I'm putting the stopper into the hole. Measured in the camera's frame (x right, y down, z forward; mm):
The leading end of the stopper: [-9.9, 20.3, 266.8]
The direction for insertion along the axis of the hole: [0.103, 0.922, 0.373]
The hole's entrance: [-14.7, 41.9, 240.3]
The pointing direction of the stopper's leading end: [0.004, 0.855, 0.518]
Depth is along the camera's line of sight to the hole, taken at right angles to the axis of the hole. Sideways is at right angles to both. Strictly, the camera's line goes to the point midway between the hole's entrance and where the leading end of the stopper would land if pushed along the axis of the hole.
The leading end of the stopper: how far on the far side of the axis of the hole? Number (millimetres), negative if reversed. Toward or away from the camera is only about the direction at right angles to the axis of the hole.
+31.8
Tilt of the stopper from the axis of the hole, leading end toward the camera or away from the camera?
Away
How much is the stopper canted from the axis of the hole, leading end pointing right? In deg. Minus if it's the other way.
-5
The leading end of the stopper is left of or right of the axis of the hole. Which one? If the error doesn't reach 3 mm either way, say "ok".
Right
